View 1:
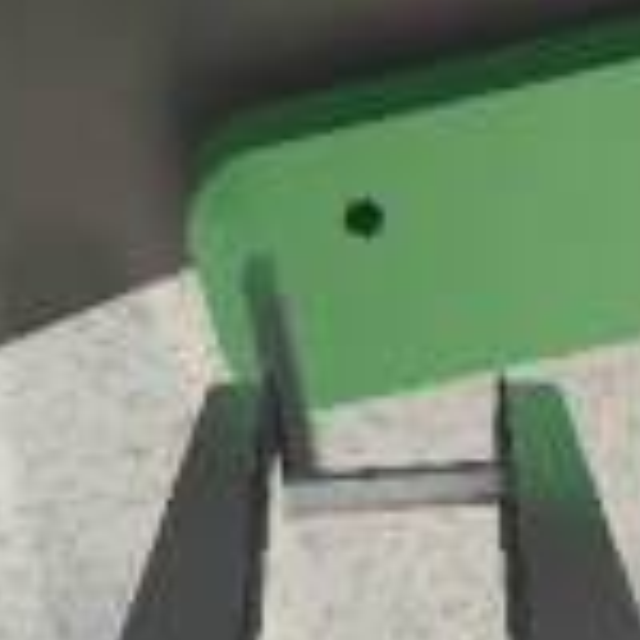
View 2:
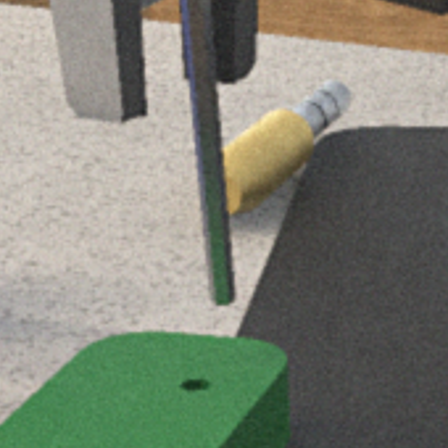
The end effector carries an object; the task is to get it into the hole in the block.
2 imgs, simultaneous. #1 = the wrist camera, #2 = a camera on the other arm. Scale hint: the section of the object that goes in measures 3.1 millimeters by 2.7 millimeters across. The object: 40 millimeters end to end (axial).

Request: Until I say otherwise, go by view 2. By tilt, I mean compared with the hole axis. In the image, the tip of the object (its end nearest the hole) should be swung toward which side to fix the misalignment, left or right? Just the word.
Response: left

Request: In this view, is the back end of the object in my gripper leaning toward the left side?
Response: Yes

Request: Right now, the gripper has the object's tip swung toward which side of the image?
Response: Right

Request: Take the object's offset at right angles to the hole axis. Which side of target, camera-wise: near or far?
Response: Far.

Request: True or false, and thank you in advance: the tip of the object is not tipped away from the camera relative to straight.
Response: False

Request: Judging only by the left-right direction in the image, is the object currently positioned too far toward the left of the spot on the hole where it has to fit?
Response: No

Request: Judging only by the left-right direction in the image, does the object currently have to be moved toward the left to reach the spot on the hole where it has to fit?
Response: Yes
